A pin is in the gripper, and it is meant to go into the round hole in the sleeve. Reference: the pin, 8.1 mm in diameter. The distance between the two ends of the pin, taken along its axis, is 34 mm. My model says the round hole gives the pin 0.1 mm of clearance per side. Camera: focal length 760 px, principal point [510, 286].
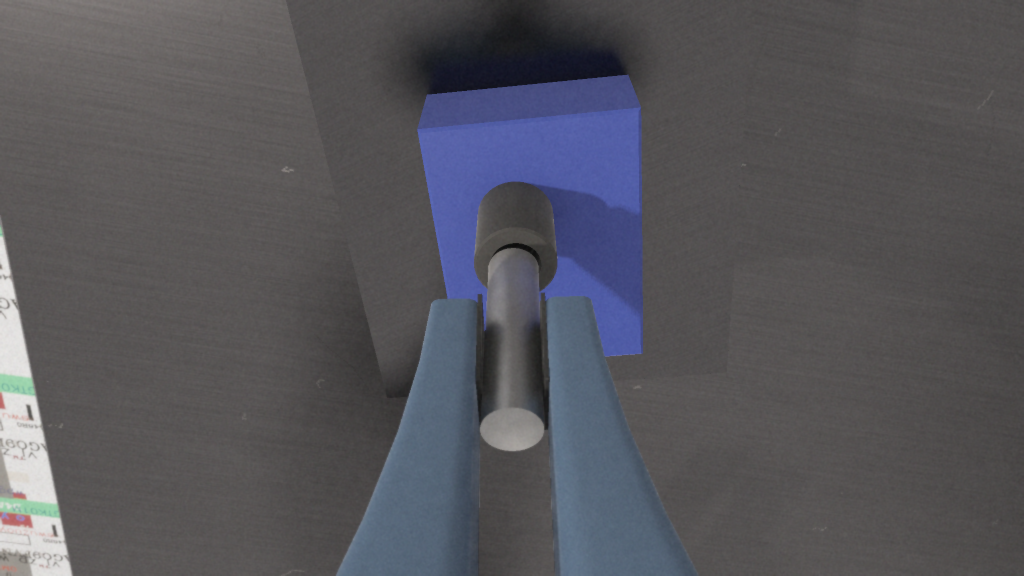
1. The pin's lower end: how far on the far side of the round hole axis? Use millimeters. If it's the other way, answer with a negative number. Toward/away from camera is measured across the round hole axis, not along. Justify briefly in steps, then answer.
Leading end at [513, 268], round hole at [515, 265]
Gap along the axis ≈ 1.3 mm
Pushed straight in, it lands at [513, 264]
Its miss has a component of 0.9 px toward the camera
Scale that way ≈ 5.21 px/mm
Offset = 0.9 / 5.21 = 0.2 mm
Answer: -0.2

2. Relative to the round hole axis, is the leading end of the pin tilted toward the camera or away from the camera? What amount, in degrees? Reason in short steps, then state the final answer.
If it were straight, the pin would be seen about 32° from end-on
It's seen about 36° from end-on
Its rear end leans 36 - 32 = 4° away from the camera, so its leading end points toward the camera
Answer: 4° toward

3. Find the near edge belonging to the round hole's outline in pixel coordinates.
[515, 243]

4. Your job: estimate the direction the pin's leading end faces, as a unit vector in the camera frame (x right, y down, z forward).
[0.01, -0.61, 0.79]

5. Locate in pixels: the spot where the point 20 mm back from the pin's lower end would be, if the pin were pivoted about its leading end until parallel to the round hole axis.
[513, 344]

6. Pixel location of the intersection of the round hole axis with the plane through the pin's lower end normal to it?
[515, 269]
